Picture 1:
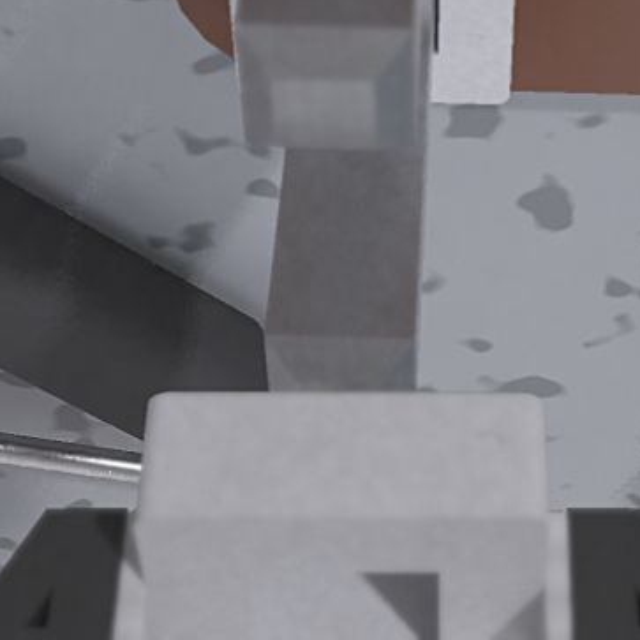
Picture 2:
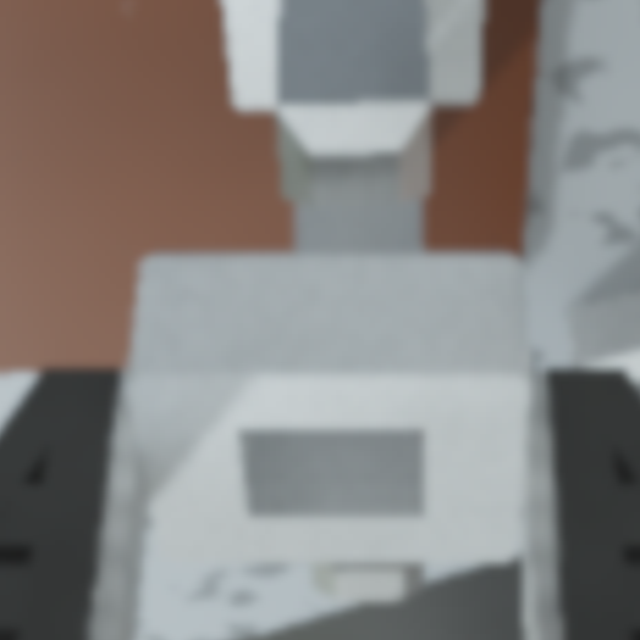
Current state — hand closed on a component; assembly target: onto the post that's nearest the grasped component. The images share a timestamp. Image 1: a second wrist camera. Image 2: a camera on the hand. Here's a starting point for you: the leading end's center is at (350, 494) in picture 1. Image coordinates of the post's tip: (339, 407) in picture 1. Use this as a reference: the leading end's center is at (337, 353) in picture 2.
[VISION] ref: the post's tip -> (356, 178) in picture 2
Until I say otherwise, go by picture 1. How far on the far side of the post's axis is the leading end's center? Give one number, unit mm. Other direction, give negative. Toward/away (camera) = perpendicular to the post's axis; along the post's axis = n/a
-4.9
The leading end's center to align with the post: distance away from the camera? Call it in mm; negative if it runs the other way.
+4.9
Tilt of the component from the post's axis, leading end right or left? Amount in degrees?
left, 2.2 degrees
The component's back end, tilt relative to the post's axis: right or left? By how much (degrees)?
right, 2.2 degrees
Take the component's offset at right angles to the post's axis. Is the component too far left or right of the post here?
right
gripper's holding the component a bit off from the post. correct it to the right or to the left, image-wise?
to the left
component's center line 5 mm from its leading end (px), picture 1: (347, 575)
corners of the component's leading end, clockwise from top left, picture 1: (146, 389), (543, 389), (528, 586), (180, 586)
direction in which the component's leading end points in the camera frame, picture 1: [0.00, -0.70, 0.72]
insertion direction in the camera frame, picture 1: [0.04, -0.70, 0.72]
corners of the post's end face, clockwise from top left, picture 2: (310, 153), (399, 150), (400, 203), (313, 206)
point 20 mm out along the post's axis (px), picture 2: (363, 494)
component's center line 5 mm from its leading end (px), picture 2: (334, 432)
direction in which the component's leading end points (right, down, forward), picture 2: [0.00, -0.70, 0.72]
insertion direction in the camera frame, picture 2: [-0.04, -0.70, 0.72]
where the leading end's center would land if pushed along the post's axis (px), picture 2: (335, 225)
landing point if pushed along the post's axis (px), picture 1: (359, 363)
